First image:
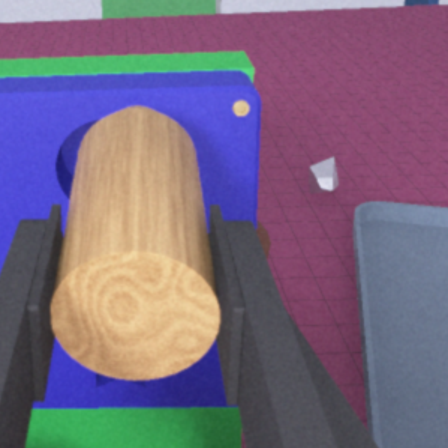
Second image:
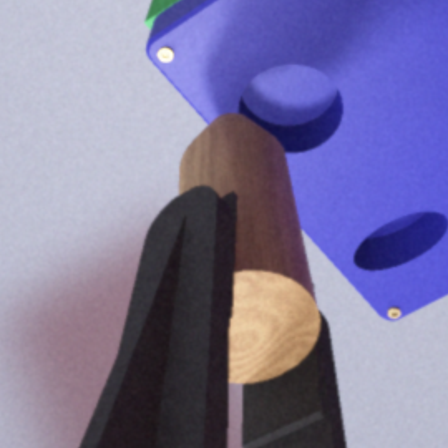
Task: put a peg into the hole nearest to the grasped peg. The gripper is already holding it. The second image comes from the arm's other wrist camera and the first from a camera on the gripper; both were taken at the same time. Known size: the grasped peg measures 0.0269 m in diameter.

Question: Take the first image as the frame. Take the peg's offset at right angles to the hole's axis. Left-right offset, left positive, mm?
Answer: -6.8 mm
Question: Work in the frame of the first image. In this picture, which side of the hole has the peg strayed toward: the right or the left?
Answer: It has strayed toward the right.
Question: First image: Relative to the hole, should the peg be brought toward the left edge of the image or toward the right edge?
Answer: It should be brought toward the left edge.
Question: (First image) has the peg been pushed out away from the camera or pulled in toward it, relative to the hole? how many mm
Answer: pulled in toward the camera, 15.2 mm
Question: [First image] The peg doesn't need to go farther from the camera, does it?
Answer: Yes, it does.
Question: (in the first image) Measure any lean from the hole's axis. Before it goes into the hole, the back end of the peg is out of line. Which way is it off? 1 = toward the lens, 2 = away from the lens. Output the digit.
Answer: 2
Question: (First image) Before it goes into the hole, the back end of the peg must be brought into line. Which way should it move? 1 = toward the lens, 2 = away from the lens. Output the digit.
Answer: 1
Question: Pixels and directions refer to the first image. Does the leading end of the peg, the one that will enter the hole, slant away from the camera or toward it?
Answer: toward
